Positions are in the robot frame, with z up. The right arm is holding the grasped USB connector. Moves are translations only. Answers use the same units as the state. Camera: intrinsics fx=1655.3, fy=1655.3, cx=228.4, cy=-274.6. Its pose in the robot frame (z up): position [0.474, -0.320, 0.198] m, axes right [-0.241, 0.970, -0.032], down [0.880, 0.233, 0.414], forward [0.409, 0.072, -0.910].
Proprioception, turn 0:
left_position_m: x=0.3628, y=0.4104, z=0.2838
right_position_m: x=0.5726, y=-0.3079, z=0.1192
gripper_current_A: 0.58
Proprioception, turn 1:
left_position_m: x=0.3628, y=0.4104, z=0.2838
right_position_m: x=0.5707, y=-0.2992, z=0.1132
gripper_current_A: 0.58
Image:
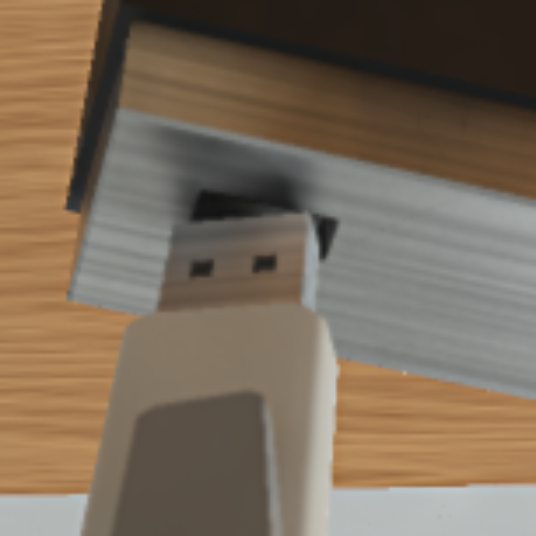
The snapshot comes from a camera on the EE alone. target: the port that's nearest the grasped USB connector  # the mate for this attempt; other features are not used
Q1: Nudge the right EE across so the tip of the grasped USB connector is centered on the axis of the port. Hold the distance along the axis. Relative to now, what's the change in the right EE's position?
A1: x=0.0003, y=0.0016, z=0.0000

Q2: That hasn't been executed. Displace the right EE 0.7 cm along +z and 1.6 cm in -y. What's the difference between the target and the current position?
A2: x=0.0000, y=-0.0160, z=0.0070

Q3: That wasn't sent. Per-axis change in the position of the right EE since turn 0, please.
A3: x=-0.0019, y=0.0087, z=-0.0060
